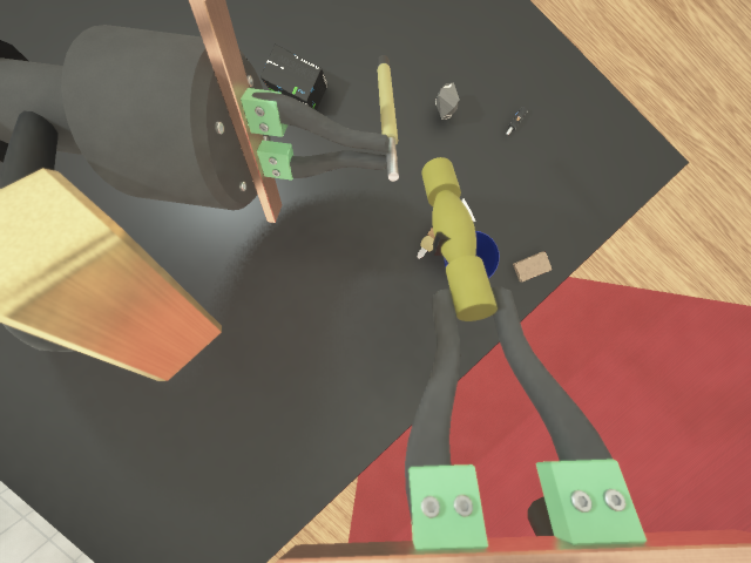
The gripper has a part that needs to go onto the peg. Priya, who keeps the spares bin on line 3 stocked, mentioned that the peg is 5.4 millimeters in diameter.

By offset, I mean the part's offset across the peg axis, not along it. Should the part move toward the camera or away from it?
away
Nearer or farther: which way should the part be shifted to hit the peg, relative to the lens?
Farther
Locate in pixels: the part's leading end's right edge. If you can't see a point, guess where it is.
(452, 166)
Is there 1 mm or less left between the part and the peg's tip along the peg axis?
No
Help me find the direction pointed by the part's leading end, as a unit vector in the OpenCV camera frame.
[-0.08, -0.85, 0.52]
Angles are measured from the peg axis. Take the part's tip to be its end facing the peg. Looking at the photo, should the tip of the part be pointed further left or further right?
It should be pointed further right.
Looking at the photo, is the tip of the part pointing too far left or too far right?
It's pointing too far left.
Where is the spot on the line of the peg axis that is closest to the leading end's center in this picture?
(394, 186)
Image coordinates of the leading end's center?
(437, 170)
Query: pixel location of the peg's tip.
(393, 176)
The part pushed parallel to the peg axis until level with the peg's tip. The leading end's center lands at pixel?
(435, 160)
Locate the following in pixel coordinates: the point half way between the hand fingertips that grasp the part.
(469, 291)
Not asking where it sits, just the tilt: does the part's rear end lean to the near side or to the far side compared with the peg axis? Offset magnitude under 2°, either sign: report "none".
none
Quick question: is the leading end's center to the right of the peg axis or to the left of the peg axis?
Right
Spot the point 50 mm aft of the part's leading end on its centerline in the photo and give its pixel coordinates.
(461, 258)
